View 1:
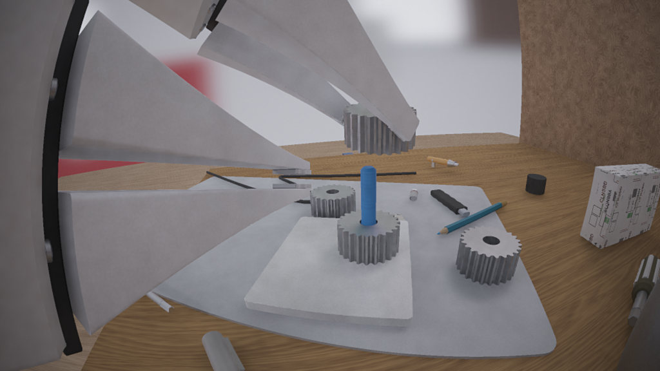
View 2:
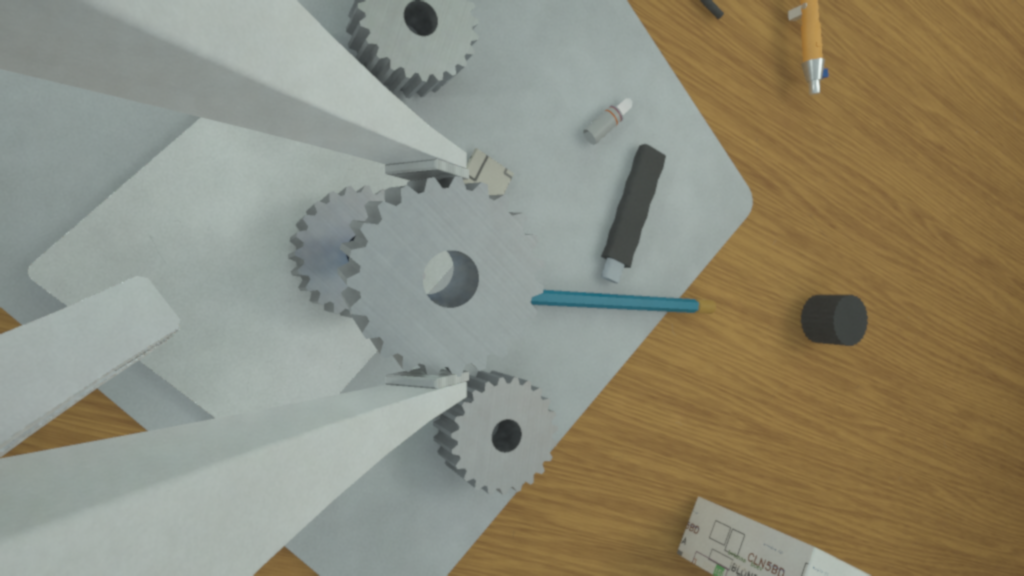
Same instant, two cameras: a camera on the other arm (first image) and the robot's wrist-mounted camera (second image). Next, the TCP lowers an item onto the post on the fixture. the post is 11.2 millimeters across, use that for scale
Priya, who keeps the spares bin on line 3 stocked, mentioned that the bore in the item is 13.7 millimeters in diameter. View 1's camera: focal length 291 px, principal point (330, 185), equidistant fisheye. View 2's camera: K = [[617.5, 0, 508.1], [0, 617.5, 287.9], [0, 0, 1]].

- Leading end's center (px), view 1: (379, 142)
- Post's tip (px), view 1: (368, 167)
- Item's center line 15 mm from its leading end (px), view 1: (380, 120)
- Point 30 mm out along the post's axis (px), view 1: (367, 124)
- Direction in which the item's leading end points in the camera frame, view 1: [0.05, 0.89, 0.46]
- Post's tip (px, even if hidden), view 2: (396, 244)
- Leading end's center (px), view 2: (428, 269)
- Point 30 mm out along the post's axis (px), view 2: (427, 236)
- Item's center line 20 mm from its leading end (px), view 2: (447, 277)
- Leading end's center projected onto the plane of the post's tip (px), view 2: (410, 270)
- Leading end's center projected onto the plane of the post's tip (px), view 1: (380, 168)

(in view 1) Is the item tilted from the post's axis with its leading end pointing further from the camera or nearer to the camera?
Further

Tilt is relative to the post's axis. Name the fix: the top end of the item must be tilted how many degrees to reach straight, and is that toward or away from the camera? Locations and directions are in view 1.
9 degrees away from the camera

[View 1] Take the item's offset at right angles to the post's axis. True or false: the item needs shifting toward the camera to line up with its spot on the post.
False

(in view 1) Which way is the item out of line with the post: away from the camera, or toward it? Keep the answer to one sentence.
It is out of line toward the camera.

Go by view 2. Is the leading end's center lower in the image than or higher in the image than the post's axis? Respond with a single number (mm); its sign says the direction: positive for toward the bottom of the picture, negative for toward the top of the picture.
8.3

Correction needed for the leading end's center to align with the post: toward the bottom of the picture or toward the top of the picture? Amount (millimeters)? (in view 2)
Up, 8.3 mm
